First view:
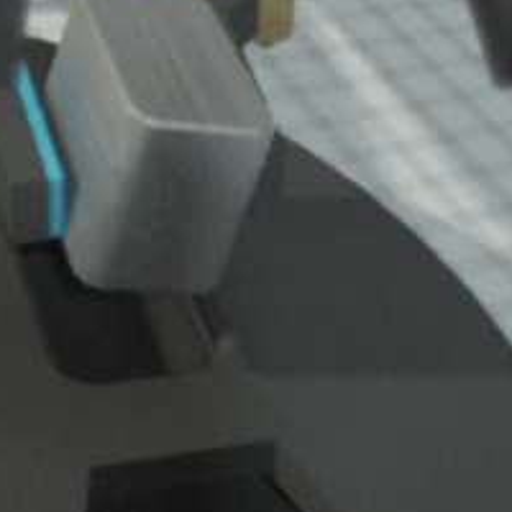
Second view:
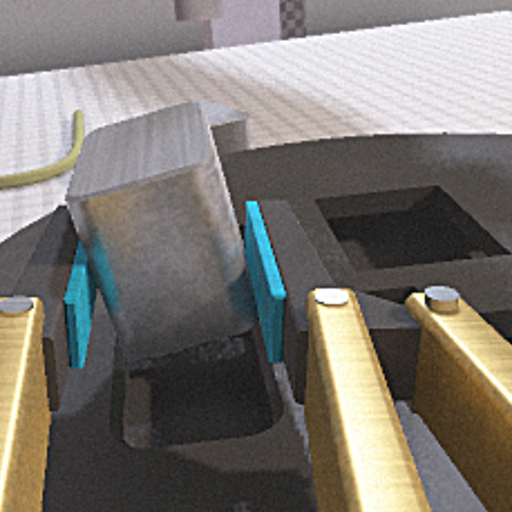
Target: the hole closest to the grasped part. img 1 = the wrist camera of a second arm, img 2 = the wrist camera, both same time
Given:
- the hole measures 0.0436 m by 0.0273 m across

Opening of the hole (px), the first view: (113, 274)
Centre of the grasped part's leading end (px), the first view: (119, 209)
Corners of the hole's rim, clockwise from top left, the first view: (6, 199), (153, 185), (231, 358), (66, 380)
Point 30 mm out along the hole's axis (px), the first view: (132, 128)
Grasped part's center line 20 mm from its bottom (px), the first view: (153, 108)
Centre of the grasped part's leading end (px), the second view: (189, 294)
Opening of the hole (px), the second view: (191, 367)
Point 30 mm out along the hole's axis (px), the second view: (175, 226)
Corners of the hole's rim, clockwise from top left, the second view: (125, 321), (247, 307), (277, 425), (119, 444)
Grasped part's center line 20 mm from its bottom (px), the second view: (158, 199)
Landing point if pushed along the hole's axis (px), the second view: (196, 362)
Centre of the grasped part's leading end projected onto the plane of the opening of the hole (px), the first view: (109, 282)
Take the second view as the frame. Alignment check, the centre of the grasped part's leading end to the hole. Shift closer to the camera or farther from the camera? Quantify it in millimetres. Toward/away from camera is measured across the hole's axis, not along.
1.6 mm closer
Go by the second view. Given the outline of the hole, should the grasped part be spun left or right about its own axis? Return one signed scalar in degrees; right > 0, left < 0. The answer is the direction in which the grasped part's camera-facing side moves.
1
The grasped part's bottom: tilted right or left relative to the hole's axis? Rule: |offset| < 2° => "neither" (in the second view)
Right
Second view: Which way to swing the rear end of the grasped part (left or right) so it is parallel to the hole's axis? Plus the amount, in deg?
10° right
